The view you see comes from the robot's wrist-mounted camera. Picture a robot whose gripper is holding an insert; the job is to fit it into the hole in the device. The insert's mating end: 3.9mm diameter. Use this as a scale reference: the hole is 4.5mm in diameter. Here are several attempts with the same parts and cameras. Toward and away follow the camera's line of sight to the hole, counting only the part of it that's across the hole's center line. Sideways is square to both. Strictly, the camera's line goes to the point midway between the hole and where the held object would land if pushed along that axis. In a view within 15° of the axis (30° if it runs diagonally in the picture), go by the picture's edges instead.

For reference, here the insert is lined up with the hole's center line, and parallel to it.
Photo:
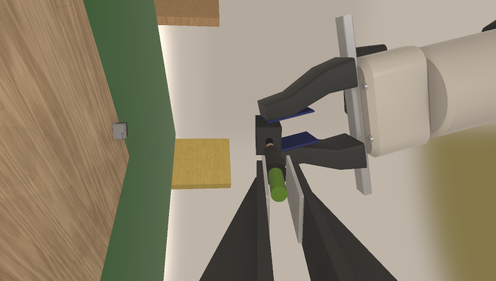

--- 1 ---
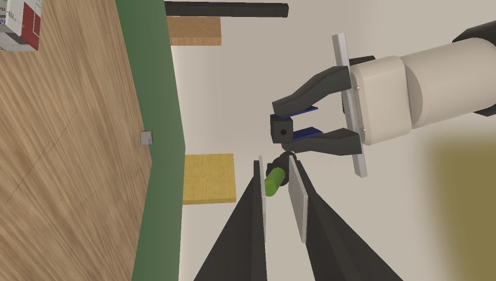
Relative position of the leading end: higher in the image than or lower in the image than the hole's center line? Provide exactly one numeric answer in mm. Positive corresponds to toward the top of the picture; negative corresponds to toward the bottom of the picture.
-0.3
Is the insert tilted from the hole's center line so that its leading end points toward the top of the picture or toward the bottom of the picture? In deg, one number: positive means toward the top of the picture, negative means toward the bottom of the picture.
-2.9
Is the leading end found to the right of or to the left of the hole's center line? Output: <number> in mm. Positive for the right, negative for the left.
-1.3
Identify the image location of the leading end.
(291, 154)
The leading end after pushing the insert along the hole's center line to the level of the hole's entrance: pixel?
(281, 132)
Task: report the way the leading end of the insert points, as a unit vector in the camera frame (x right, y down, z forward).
[0.27, -0.16, 0.95]

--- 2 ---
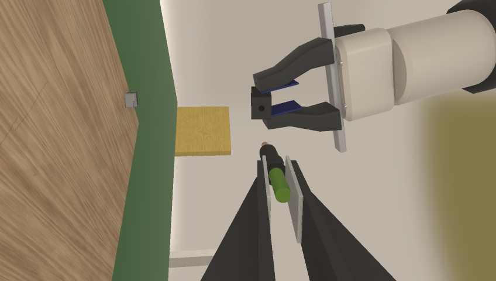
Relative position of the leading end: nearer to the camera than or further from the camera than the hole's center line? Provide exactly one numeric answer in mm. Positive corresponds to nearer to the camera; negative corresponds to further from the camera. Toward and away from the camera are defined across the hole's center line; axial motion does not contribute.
-3.7
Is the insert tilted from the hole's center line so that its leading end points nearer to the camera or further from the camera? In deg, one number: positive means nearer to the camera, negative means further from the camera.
-4.0
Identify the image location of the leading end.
(265, 144)
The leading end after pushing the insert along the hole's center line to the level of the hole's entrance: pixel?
(261, 113)
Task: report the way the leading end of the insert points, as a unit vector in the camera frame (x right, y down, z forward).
[-0.06, -0.29, 0.96]

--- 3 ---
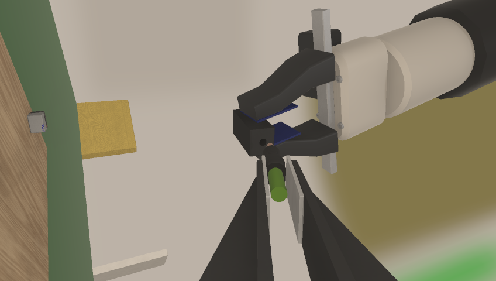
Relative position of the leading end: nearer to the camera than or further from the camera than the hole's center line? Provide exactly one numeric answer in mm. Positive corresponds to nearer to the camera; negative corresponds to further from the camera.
1.4
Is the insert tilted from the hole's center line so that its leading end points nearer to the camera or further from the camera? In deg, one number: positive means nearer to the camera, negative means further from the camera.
-18.3
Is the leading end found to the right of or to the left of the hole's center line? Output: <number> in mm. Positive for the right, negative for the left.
1.5
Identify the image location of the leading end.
(270, 146)
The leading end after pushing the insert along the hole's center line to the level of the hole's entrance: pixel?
(263, 139)
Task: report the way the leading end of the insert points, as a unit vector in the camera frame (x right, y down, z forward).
[0.01, -0.27, 0.96]

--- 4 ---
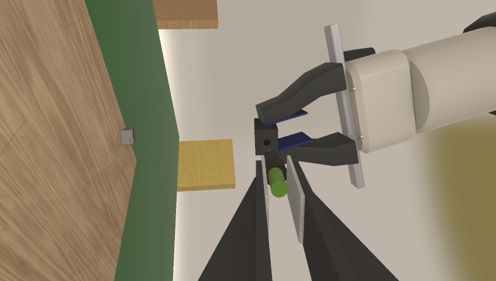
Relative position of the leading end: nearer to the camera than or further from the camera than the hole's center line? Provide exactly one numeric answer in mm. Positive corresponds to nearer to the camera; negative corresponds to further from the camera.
1.3
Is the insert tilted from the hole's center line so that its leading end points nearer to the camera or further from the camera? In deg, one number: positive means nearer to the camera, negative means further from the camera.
-5.5
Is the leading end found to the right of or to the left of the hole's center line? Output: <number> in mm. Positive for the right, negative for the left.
0.6
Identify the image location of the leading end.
(269, 153)
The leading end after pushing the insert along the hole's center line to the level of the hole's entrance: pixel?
(267, 140)
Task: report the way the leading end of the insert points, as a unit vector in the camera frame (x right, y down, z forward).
[0.01, -0.17, 0.99]

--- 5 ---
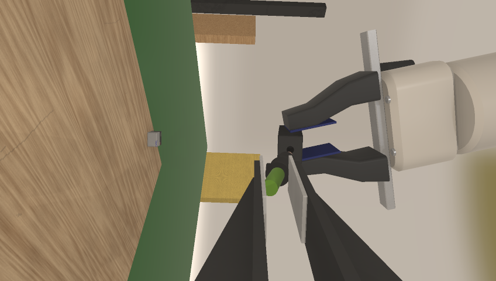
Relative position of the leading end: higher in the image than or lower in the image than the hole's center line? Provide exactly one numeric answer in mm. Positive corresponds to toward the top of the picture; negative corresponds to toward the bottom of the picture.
1.1
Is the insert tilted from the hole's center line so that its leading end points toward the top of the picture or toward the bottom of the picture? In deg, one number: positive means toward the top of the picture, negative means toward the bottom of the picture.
-3.4
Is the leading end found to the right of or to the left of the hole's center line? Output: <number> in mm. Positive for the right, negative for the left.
-1.0
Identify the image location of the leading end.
(288, 155)
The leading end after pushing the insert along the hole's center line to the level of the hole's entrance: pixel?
(288, 147)
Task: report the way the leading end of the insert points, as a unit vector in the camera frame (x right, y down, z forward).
[0.24, -0.15, 0.96]

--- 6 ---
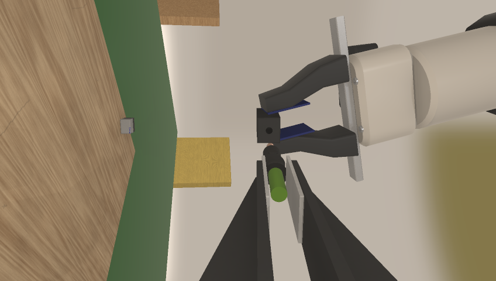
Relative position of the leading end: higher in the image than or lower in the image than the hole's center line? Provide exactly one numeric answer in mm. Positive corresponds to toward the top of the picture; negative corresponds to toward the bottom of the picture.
-1.3
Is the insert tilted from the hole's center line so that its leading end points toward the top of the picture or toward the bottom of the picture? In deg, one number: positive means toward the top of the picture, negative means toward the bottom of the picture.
0.0
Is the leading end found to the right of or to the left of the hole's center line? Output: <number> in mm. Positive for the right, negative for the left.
-1.0
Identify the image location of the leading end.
(270, 146)
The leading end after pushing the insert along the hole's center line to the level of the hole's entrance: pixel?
(267, 132)
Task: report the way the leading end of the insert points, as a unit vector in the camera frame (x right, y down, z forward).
[0.01, -0.27, 0.96]

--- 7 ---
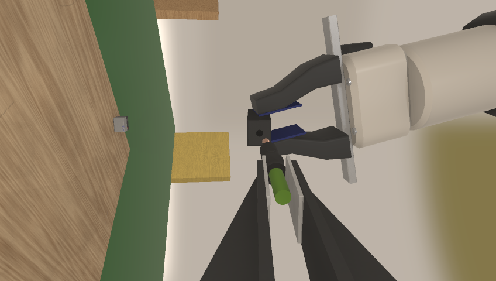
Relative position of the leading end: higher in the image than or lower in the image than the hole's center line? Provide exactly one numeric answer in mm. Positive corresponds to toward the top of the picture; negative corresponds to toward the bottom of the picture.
2.4
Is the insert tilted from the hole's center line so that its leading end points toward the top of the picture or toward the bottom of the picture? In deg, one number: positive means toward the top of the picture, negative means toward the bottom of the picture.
2.6
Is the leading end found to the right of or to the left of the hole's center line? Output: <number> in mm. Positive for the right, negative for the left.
2.8
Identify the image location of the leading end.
(265, 141)
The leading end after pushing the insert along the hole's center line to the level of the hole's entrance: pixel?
(264, 129)
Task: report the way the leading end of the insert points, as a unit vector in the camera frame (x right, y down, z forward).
[-0.05, -0.33, 0.94]
